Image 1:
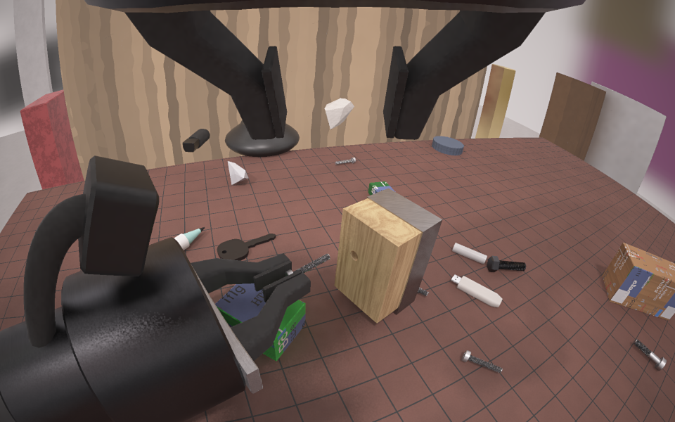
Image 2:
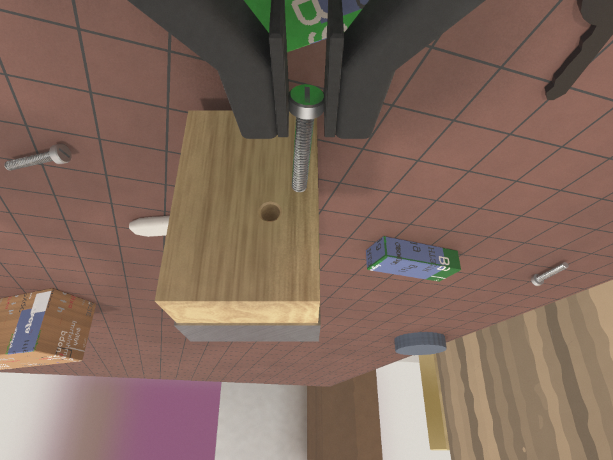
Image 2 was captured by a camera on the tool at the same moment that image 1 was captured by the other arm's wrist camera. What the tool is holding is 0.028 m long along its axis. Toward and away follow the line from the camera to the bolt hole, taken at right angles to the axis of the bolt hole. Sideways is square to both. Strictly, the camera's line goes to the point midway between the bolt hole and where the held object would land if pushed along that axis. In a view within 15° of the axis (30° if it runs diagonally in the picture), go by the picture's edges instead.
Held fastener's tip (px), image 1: (328, 256)
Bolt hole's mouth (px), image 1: (354, 255)
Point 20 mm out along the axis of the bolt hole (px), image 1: (328, 269)
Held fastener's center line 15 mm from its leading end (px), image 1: (307, 267)
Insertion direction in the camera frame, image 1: [0.76, -0.30, 0.58]
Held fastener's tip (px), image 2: (299, 187)
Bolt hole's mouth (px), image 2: (270, 211)
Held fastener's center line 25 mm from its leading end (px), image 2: (306, 106)
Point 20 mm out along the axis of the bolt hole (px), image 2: (263, 169)
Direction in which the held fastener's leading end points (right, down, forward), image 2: [-0.07, 0.59, 0.80]
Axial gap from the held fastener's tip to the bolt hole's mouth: 12.7 mm
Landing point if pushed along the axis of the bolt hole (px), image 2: (299, 212)
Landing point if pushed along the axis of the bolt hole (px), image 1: (344, 248)
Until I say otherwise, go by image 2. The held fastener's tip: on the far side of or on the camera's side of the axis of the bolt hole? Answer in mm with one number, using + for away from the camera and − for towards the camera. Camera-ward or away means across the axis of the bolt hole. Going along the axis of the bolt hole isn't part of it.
-1.1
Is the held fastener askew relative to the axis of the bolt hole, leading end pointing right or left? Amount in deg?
Left, 5 degrees
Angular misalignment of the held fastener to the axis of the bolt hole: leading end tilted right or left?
Left
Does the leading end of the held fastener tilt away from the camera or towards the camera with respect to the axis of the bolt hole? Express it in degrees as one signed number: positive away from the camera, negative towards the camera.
-8
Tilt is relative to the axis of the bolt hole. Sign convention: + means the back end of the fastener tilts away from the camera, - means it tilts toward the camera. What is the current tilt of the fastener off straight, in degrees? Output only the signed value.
+8
